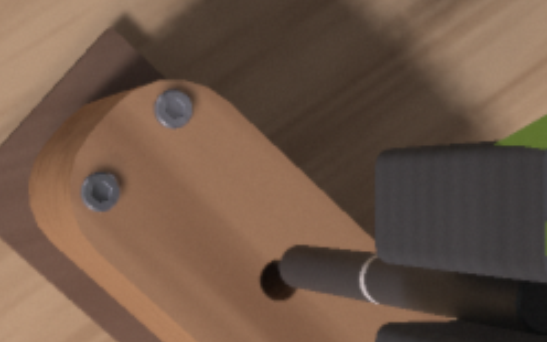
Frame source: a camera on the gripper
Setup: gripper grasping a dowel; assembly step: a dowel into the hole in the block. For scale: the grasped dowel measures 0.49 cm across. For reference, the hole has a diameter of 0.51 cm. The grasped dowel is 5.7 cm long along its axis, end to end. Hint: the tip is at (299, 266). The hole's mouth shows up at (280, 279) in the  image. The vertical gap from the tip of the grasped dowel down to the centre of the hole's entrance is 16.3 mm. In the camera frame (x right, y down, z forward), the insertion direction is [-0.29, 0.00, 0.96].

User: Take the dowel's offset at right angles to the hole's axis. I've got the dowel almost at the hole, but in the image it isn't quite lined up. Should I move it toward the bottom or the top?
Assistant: bottom

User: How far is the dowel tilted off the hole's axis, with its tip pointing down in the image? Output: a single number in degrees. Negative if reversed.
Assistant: 0.0

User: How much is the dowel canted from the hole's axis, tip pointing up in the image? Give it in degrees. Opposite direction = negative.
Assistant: 0.0

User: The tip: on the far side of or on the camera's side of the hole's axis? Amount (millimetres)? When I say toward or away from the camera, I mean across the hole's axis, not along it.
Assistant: camera's side, 3.6 mm

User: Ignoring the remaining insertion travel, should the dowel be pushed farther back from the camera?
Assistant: Yes.

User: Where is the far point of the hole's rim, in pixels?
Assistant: (299, 282)

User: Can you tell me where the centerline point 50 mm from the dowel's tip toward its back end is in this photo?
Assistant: (505, 297)

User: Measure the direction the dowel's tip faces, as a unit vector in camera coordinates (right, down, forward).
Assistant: [-0.29, 0.00, 0.96]

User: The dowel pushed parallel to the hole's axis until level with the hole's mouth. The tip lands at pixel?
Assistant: (255, 259)

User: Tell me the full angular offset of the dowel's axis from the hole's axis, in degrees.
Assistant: 0.0°
